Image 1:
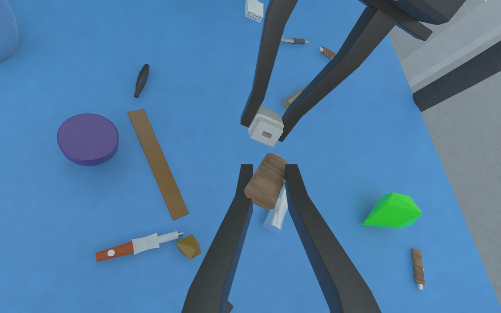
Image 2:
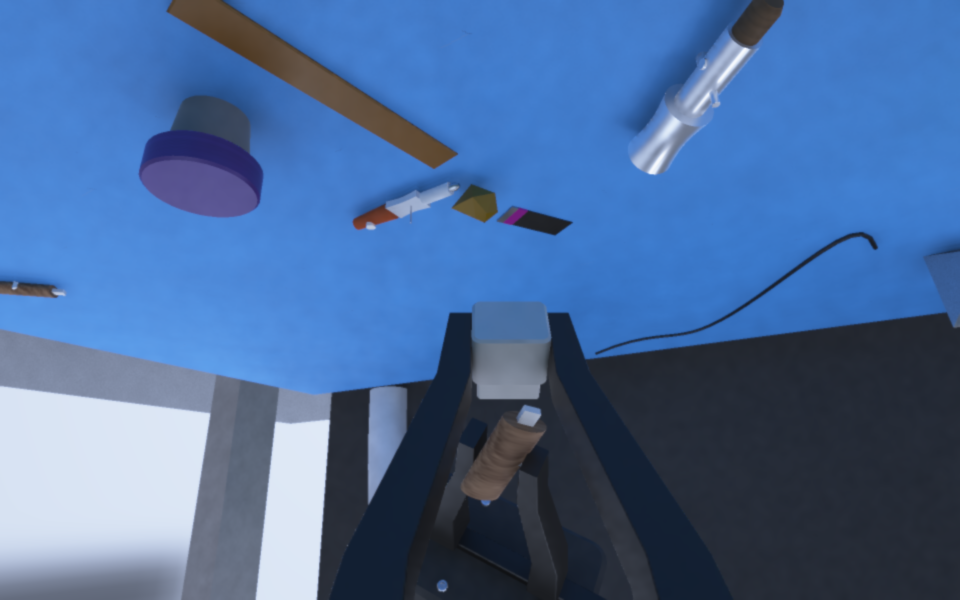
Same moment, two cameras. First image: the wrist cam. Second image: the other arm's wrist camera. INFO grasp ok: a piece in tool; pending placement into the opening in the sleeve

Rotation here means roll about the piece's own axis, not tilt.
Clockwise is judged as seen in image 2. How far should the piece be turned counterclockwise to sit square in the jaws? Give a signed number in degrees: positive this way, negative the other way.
-28

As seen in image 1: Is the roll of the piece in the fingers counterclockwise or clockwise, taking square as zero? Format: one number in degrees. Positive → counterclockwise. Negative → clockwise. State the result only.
-28
